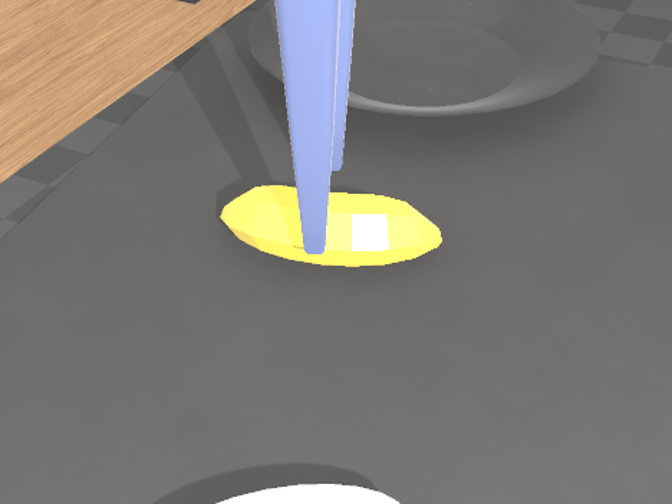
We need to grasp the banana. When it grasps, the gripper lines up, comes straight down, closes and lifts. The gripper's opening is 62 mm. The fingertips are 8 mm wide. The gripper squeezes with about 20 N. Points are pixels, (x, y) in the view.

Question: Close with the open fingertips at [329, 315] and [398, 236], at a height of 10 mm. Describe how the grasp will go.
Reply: A finger hits the banana on the way in.
